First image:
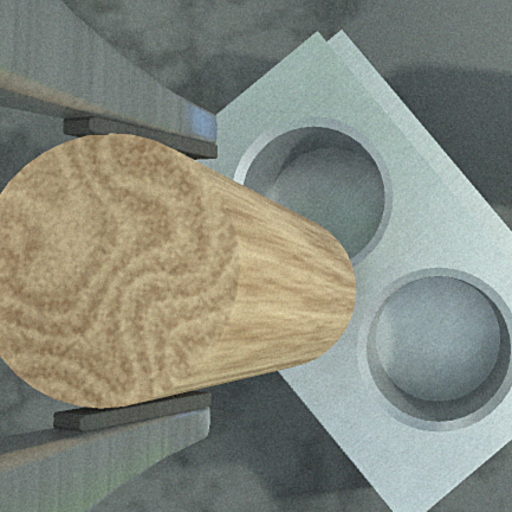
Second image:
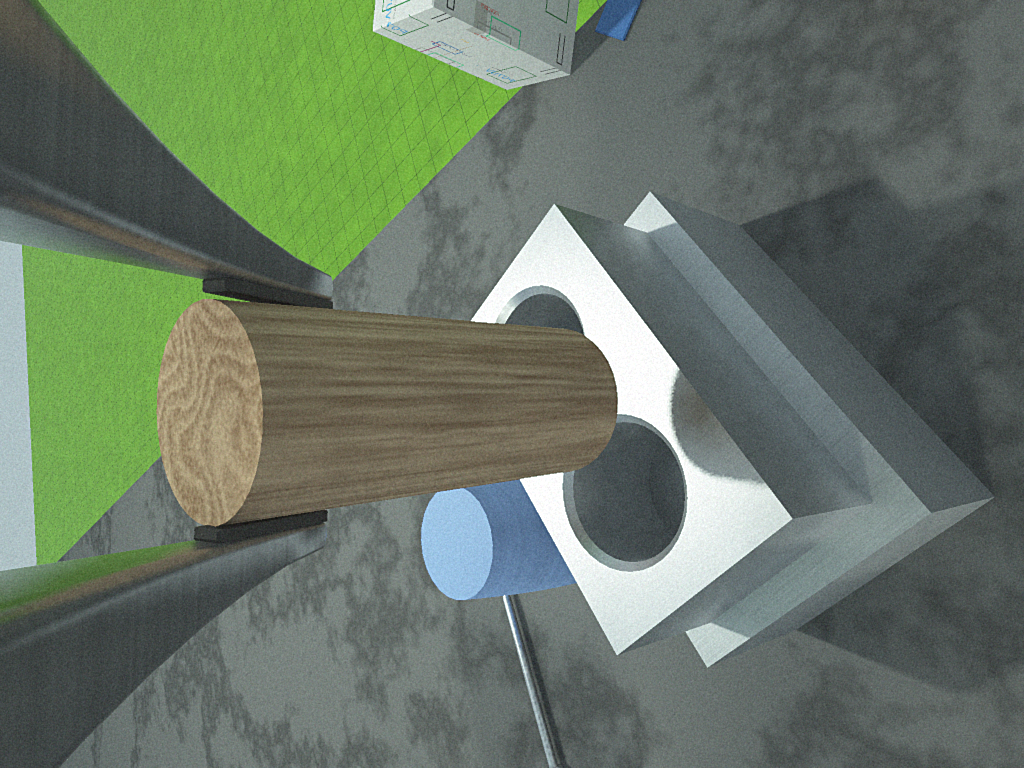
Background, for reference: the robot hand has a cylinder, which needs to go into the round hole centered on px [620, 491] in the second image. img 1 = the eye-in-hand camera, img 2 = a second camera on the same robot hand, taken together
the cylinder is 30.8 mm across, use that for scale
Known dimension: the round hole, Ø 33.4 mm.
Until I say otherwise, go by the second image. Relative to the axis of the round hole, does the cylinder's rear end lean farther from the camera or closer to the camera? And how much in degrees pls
Closer, 4°
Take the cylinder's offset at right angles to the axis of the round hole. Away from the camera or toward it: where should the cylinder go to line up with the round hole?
Away from it
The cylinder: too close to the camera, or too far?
Too close
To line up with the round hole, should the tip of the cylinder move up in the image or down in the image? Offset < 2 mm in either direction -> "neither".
Down
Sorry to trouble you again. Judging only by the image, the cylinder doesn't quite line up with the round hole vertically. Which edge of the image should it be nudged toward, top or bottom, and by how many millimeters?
Bottom, 21.0 mm
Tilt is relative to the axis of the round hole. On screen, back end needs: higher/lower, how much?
Higher, 3°
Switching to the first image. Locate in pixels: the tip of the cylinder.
[280, 291]
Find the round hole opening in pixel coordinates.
[312, 197]
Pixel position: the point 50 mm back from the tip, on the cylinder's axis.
[192, 279]
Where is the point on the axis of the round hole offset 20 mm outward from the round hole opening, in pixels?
[298, 188]
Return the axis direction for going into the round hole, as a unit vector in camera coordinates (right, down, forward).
[0.01, 0.04, 1.00]
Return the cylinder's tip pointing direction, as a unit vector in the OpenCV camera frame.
[0.08, 0.09, 0.99]
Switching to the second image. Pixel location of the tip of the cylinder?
[558, 400]
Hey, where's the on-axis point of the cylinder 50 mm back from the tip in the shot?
[368, 406]
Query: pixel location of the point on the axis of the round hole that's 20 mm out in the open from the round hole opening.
[563, 497]
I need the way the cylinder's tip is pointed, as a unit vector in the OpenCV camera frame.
[0.67, 0.00, 0.74]
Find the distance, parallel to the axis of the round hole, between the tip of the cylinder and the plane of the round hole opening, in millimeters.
24.8 mm
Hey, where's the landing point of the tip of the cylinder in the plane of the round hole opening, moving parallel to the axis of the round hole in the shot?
[628, 402]
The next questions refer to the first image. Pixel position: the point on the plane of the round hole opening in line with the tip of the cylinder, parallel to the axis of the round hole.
[299, 289]
